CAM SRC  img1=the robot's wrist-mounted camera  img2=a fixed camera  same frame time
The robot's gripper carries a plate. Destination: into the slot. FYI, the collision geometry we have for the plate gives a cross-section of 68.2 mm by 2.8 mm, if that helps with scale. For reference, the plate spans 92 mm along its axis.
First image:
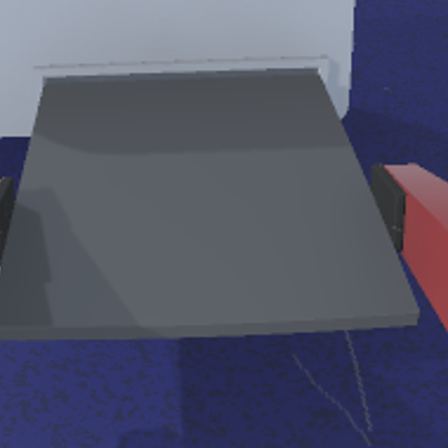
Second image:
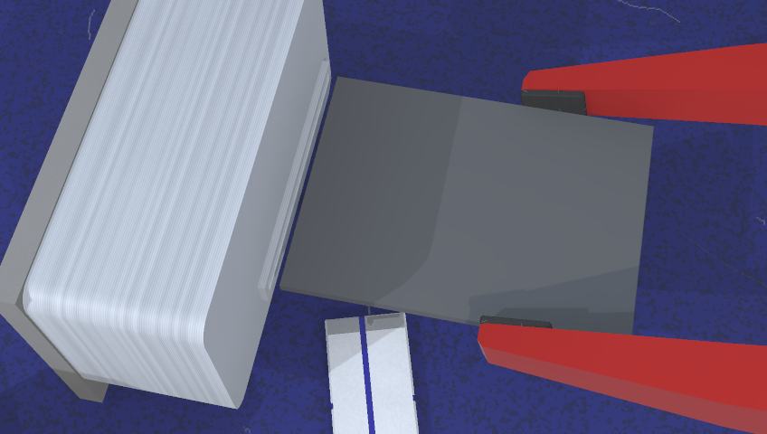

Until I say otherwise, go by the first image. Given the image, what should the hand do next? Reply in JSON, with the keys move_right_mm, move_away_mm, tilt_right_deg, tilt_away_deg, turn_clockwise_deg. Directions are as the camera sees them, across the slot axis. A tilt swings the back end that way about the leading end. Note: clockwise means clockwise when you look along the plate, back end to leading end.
{"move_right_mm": 0.0, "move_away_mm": 0.0, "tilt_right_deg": 0, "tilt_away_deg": 0, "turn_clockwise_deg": 0}
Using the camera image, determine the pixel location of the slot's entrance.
[182, 79]
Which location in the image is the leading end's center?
[182, 84]
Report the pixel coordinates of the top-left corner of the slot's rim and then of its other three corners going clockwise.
[43, 78], [318, 68], [318, 81], [44, 90]
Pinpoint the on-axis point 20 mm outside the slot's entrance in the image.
[185, 115]
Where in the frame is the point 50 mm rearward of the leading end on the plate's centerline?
[193, 189]
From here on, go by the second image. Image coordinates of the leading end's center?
[309, 177]
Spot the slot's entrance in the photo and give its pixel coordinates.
[300, 176]
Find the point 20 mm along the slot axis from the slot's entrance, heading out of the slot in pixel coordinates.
[370, 188]
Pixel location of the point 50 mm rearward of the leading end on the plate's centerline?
[486, 207]
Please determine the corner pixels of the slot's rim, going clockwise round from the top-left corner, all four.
[328, 73], [328, 80], [269, 289], [268, 284]
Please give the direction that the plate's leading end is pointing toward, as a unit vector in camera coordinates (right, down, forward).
[-0.98, -0.17, 0.12]
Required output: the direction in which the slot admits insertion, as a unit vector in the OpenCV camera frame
[-0.98, -0.17, 0.12]
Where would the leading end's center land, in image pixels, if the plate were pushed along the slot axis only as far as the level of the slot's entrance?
[300, 176]
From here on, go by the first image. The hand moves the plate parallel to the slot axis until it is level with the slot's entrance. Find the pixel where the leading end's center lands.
[182, 79]
